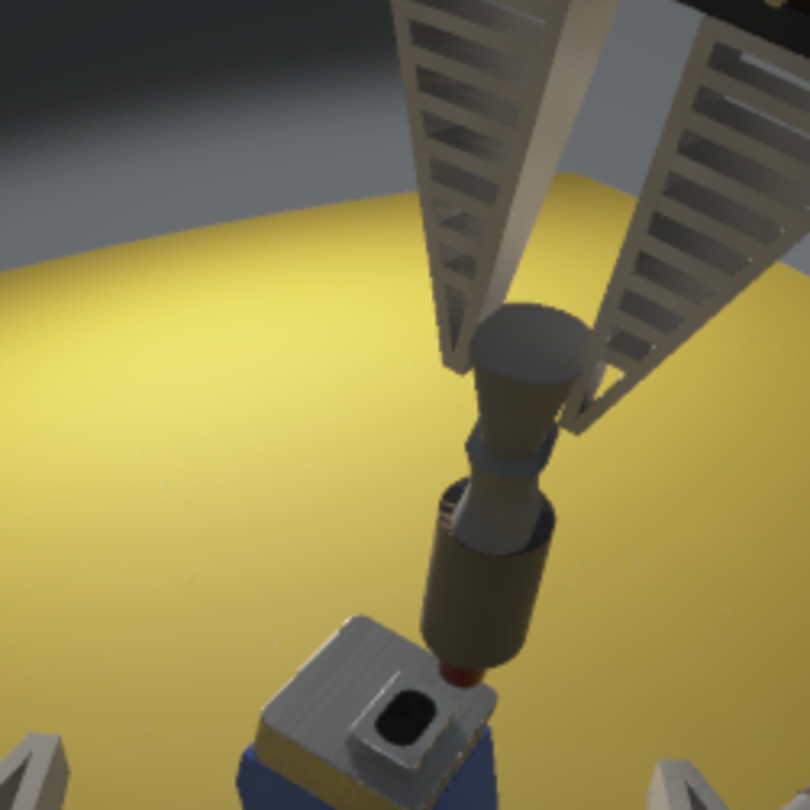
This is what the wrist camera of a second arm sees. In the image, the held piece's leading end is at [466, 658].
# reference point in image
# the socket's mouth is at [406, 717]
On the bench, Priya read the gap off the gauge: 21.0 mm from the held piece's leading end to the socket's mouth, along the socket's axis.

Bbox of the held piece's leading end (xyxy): [438, 630, 493, 688]
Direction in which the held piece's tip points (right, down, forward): [-0.10, 0.70, 0.71]
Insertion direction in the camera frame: [-0.24, 0.70, 0.67]
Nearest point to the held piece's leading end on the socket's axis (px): [432, 651]
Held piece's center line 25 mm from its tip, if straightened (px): [503, 570]
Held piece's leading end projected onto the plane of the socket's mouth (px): [439, 723]
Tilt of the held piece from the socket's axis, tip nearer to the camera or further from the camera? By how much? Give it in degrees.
4° further
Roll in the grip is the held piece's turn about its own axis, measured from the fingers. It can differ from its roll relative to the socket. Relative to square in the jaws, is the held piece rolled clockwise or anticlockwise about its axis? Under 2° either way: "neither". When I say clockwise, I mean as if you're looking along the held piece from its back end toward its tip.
Anticlockwise
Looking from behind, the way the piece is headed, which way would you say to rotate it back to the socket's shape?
Clockwise.
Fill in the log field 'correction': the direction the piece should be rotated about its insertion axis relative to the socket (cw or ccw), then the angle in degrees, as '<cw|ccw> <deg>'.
cw 11
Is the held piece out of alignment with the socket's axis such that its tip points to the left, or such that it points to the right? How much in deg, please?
7° right
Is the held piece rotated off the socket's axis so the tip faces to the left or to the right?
Right
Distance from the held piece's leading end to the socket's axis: 7.5 mm
